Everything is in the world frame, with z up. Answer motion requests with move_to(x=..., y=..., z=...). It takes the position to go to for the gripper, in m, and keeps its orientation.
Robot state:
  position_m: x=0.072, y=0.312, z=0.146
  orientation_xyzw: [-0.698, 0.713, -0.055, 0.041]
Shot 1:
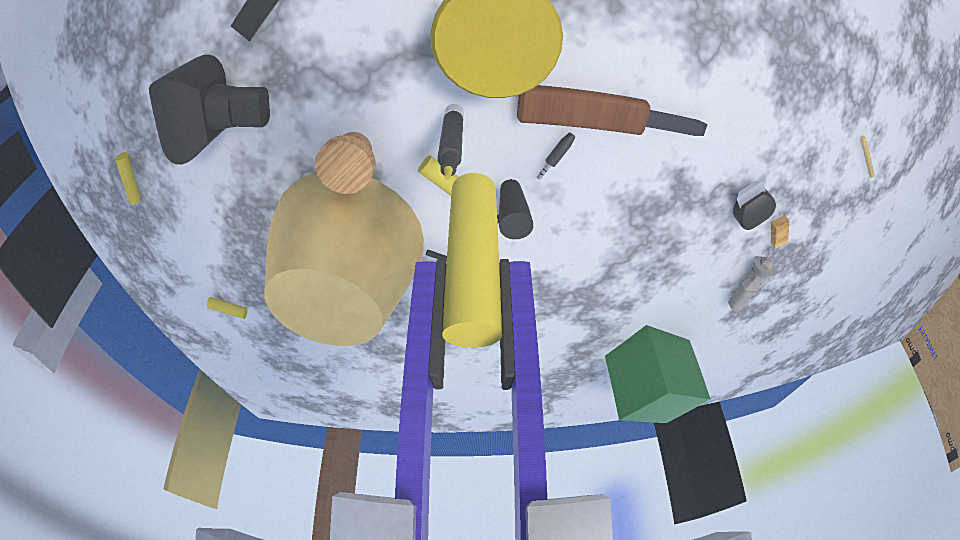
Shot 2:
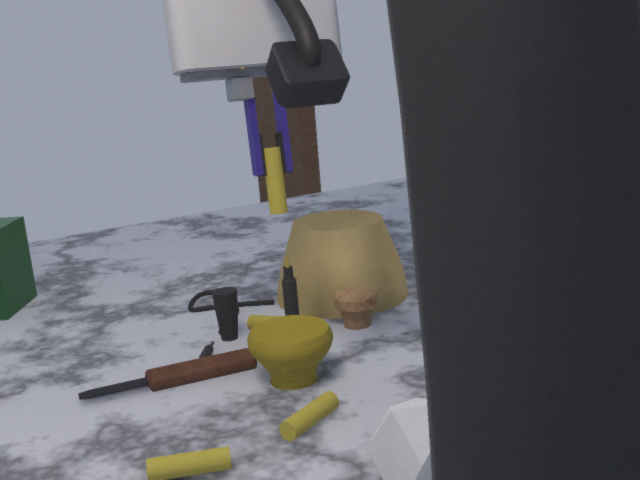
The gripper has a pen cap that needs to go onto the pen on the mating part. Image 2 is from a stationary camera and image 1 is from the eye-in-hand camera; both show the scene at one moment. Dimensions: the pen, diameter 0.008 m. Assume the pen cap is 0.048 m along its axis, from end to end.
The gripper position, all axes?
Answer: x=0.072, y=0.312, z=0.146

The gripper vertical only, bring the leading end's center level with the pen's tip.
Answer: move_to(x=0.072, y=0.312, z=0.105)

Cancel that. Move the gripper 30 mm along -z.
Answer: move_to(x=0.072, y=0.312, z=0.116)

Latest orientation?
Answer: [-0.698, 0.713, -0.055, 0.041]
